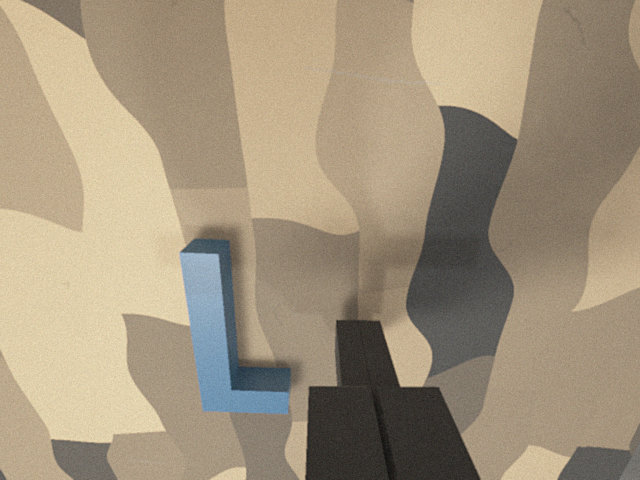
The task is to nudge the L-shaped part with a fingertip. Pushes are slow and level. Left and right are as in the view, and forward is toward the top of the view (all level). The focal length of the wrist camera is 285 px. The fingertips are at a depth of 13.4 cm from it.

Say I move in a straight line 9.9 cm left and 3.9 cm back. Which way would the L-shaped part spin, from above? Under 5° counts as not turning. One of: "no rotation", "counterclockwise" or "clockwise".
clockwise

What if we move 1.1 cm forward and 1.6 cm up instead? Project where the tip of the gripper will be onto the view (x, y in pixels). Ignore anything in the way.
[362, 339]
